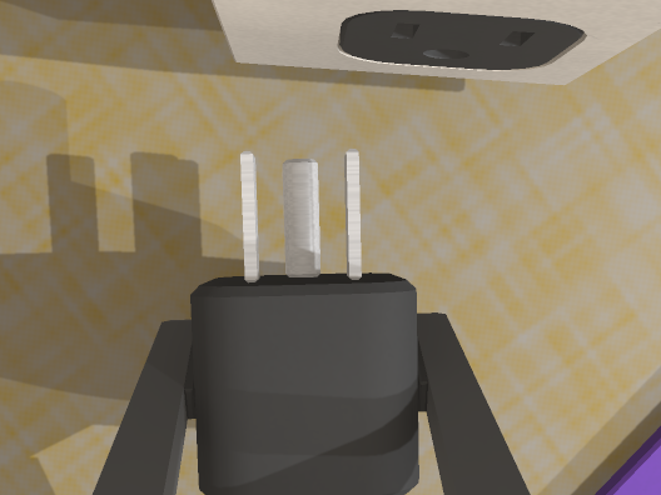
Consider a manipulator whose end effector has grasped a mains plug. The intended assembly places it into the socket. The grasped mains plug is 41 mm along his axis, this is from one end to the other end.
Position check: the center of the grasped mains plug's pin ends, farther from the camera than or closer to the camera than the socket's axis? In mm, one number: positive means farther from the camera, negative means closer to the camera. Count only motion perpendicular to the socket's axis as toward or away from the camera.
+7.5

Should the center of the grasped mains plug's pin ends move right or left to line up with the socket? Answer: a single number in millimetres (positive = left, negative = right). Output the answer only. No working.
-18.0

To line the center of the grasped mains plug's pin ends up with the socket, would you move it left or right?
right

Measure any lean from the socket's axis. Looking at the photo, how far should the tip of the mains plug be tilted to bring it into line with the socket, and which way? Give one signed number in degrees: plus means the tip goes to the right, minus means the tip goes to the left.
4.9°
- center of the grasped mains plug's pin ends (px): (299, 155)
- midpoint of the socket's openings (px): (453, 44)
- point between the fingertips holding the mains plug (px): (304, 327)
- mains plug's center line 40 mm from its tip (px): (308, 460)
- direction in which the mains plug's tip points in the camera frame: [-0.03, -0.99, -0.12]
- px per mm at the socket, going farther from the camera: 2.0
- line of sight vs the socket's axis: 78.2°
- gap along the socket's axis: 13.4 mm
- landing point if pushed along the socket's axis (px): (305, 48)
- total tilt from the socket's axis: 5.0°
